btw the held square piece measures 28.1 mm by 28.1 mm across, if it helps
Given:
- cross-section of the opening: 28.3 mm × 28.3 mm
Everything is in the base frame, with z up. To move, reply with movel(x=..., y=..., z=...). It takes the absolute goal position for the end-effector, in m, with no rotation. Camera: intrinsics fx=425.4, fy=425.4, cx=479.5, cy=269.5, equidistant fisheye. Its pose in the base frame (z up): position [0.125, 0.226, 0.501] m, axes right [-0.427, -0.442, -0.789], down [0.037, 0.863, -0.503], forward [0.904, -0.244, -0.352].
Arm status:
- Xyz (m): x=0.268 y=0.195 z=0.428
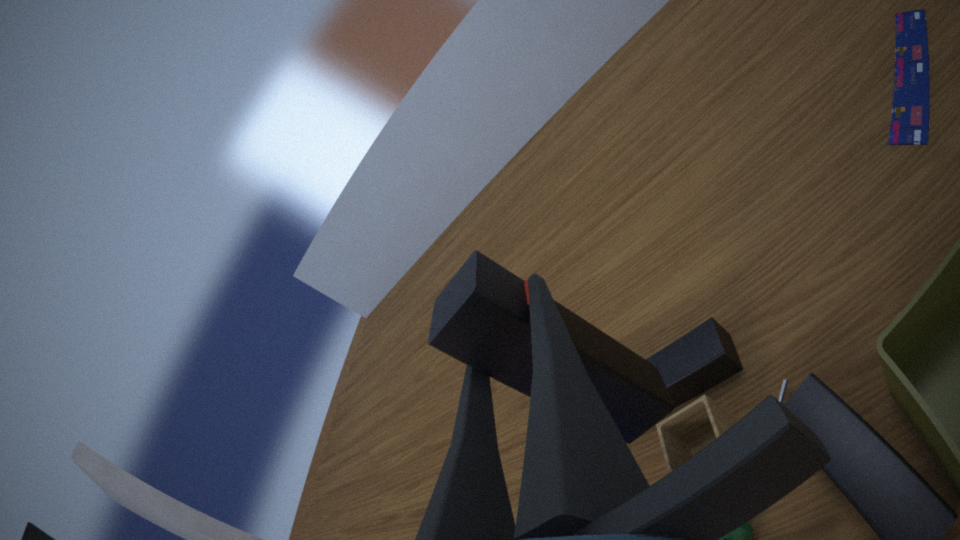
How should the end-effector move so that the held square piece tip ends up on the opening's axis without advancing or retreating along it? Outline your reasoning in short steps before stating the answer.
Now at x=0.268 y=0.195 z=0.428
Move by x=-0.003 y=0.003 z=0.000
x: 0.268 - 0.003 = 0.265
y: 0.195 + 0.003 = 0.198
z: 0.428 + 0.000 = 0.428
Final answer: movel(x=0.265, y=0.198, z=0.428)
